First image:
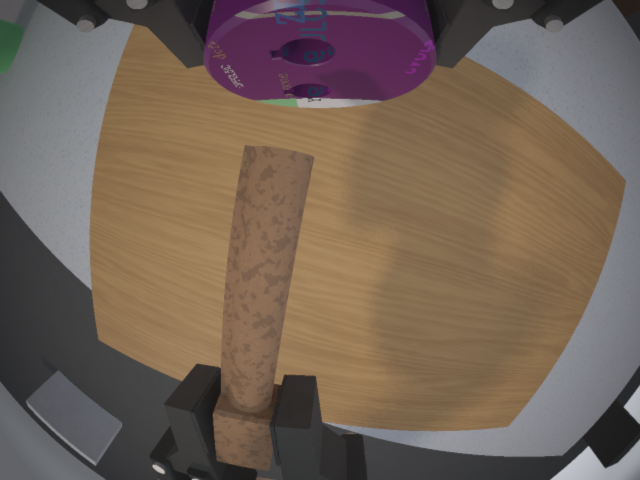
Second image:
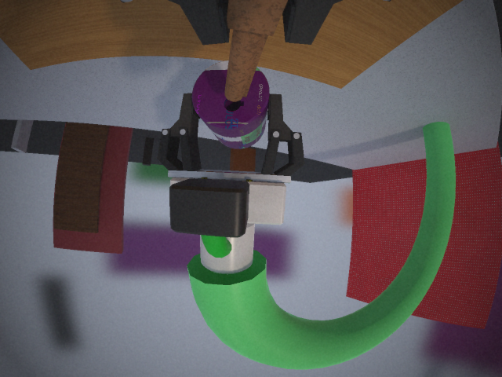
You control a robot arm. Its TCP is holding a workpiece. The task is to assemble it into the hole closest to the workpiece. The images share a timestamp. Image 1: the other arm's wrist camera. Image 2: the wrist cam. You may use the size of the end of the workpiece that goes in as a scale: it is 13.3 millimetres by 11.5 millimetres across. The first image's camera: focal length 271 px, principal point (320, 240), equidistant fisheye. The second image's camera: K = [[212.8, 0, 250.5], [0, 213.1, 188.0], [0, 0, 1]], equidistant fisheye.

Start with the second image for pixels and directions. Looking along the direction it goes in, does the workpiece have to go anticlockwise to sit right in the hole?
Yes
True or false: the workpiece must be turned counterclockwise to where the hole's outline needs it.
True
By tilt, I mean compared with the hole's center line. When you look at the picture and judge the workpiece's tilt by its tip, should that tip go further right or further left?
The tip should go further right.
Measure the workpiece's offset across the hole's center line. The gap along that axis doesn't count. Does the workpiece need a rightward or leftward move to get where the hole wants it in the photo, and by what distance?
Leftward, 3 mm
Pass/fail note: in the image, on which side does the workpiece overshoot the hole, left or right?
Right
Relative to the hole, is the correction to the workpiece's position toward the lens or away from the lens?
Away from the lens
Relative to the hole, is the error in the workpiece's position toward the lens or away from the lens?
Toward the lens
